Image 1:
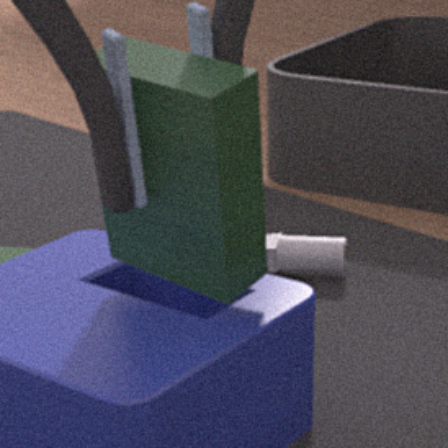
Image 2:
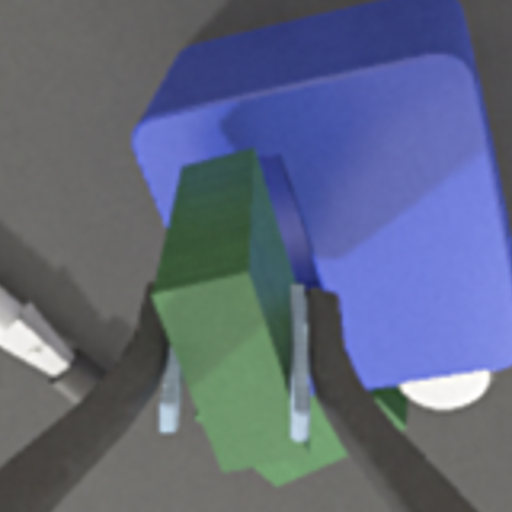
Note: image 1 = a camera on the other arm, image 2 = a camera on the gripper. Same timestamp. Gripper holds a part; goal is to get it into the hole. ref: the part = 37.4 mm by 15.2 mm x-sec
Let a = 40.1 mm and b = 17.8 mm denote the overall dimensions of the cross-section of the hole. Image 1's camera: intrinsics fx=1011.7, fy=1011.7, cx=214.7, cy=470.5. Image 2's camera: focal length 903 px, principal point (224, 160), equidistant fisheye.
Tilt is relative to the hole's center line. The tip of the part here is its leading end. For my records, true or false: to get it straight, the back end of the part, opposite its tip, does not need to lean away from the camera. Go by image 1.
False
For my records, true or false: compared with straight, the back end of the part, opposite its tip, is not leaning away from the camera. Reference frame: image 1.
True
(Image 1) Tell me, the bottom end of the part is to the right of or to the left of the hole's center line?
right
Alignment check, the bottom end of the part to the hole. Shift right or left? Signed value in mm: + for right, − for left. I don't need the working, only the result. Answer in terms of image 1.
-6
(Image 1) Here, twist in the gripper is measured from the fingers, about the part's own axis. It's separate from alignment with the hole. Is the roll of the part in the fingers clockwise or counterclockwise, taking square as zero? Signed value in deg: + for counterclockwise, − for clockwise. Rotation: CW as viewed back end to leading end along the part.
+19
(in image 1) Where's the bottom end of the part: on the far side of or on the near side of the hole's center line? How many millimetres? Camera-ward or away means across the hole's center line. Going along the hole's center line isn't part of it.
near side, 3 mm
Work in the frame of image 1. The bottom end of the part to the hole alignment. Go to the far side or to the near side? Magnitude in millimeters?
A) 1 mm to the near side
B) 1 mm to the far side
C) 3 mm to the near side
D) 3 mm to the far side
D
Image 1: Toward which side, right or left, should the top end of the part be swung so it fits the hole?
right
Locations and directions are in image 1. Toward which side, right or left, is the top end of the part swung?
left
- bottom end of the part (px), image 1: (187, 265)
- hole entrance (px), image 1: (165, 285)
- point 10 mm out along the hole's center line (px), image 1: (162, 246)
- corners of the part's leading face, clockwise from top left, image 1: (110, 257), (151, 229), (268, 273), (228, 304)
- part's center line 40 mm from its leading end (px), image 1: (170, 106)
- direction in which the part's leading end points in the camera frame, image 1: [0.08, 0.71, 0.70]
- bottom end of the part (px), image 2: (243, 237)
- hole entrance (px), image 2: (264, 243)
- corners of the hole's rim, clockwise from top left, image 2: (195, 173), (276, 156), (328, 308), (253, 319)
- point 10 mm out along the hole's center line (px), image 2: (257, 271)
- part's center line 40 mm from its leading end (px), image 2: (236, 348)
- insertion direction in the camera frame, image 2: [0.19, -0.50, 0.85]
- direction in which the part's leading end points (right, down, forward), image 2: [0.05, -0.39, 0.92]
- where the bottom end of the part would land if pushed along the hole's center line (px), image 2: (248, 220)
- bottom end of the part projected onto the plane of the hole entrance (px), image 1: (189, 288)
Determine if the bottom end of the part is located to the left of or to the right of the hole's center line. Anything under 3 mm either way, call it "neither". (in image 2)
left
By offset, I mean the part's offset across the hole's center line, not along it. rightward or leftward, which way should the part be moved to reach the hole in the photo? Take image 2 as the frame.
rightward
